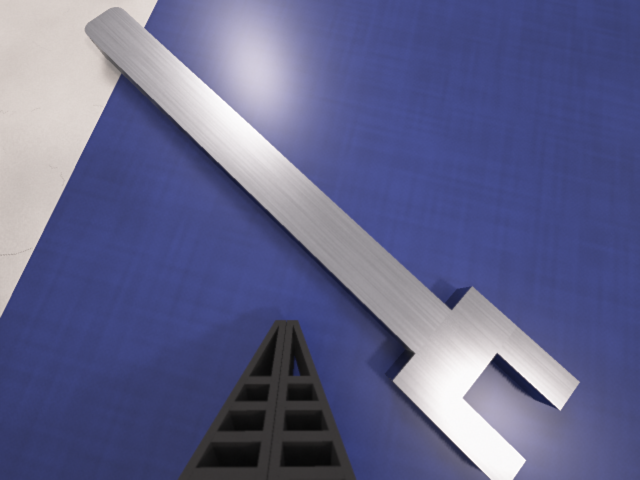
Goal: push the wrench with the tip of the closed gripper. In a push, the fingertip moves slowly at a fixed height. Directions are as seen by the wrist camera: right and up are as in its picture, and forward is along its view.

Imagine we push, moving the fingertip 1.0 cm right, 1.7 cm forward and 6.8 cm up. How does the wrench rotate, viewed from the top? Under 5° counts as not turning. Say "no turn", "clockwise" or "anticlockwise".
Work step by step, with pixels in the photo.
The push goes from (287, 335) to (314, 169).
In the photo, it goes mostly up.
The center of mass is at (306, 216).
The push's line passes through the center of mass.
Pushing up, through the center of mass, slides it with almost no turn.
Answer: no turn
